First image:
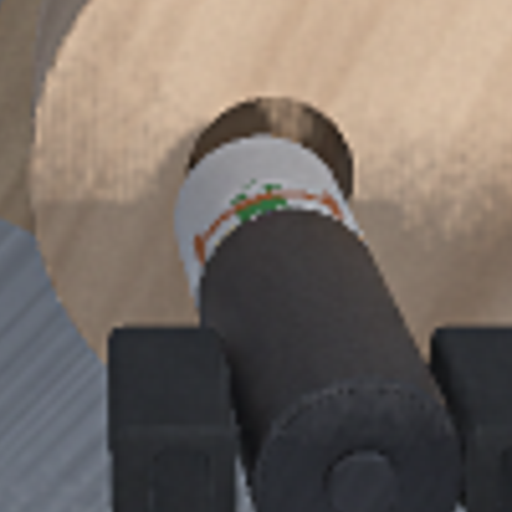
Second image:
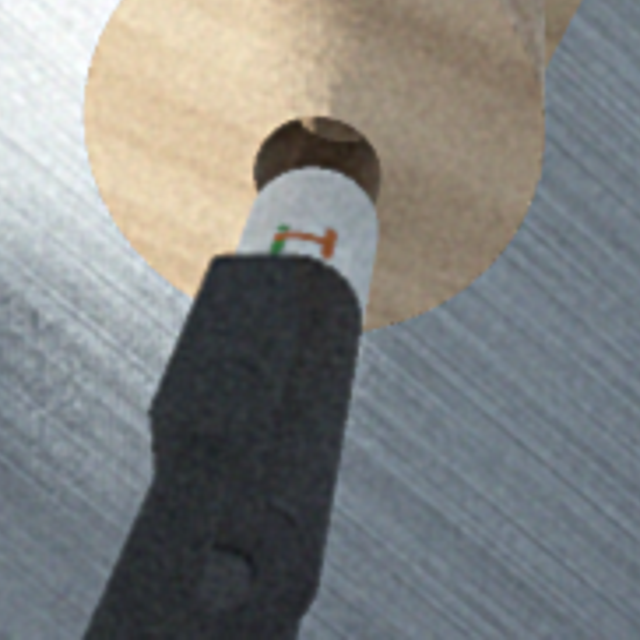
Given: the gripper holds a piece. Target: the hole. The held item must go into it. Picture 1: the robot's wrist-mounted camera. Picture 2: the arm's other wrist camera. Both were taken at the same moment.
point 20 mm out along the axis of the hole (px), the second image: (285, 277)
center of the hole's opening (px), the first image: (270, 178)
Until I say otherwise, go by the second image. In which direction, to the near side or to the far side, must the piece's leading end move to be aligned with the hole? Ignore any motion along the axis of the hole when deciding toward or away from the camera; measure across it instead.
near side
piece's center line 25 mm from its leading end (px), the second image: (277, 365)
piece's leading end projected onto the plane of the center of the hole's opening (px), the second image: (324, 188)
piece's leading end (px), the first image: (258, 215)
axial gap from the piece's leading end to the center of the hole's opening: 8.1 mm
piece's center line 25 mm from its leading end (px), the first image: (302, 330)
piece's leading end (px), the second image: (313, 227)
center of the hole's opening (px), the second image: (317, 175)
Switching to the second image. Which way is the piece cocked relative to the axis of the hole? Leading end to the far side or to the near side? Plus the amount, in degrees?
4° to the far side
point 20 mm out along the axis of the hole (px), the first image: (292, 253)
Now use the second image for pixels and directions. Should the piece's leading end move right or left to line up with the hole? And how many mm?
1.3 mm left
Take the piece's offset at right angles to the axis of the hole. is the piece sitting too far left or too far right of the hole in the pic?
too far right
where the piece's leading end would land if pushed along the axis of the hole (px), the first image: (250, 186)
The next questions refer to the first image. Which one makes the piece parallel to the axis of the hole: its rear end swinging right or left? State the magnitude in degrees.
2° left
